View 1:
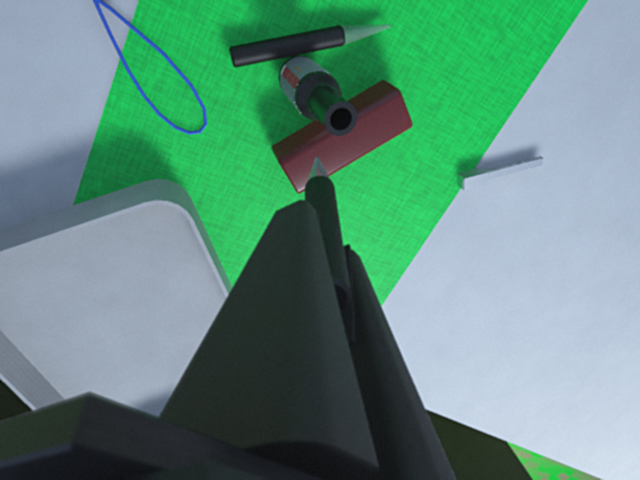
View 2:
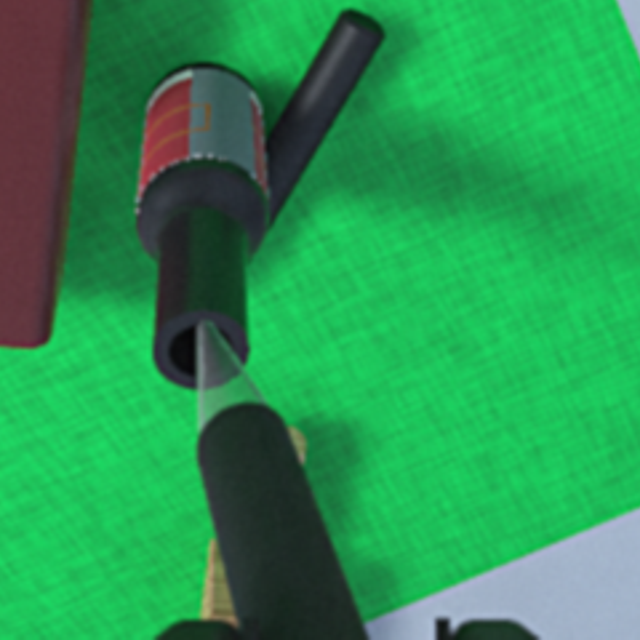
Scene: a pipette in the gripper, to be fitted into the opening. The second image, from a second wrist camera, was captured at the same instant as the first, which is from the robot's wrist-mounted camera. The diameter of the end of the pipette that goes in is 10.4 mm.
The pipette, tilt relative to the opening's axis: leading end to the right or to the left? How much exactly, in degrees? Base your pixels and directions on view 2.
left, 9°
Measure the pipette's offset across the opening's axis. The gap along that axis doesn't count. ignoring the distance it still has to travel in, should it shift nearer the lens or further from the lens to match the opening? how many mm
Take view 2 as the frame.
further from the lens, 19.6 mm
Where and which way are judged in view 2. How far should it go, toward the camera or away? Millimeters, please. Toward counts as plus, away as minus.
-19.6 mm
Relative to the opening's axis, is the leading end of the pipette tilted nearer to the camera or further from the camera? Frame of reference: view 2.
further
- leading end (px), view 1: (317, 159)
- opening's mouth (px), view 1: (340, 119)
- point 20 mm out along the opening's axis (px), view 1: (355, 133)
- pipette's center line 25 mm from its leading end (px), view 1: (319, 183)
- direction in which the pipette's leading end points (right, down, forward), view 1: [-0.04, -0.52, 0.85]
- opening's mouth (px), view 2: (201, 351)
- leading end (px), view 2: (205, 327)
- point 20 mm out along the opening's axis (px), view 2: (199, 438)
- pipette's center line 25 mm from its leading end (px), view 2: (235, 420)
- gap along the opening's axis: 19.2 mm
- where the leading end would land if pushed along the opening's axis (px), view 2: (206, 250)
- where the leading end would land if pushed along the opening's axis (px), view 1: (306, 143)
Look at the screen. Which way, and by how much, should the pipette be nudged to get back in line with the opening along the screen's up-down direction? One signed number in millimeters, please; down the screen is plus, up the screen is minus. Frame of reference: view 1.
-10.3 mm
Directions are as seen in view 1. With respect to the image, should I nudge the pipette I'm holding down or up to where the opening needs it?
up
